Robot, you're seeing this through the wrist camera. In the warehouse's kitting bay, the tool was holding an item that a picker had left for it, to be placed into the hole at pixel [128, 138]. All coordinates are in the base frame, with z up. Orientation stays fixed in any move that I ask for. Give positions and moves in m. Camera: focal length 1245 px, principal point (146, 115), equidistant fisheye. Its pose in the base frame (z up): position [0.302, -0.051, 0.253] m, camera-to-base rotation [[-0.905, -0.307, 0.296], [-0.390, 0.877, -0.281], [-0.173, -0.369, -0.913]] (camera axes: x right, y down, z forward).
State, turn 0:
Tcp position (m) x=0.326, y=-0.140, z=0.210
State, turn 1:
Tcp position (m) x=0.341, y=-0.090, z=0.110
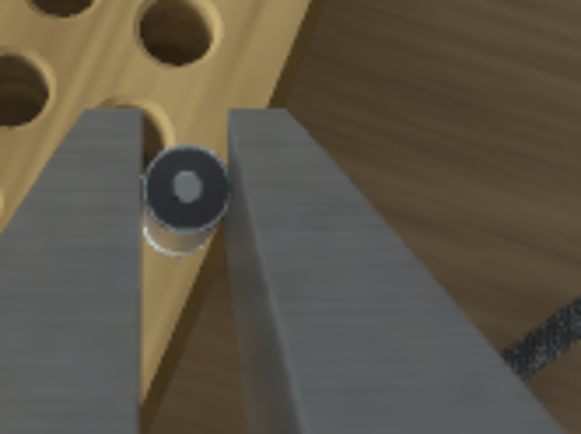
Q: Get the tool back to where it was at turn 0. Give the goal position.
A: x=0.326, y=-0.140, z=0.210

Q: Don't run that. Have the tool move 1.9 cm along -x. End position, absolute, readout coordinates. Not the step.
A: x=0.322, y=-0.090, z=0.110
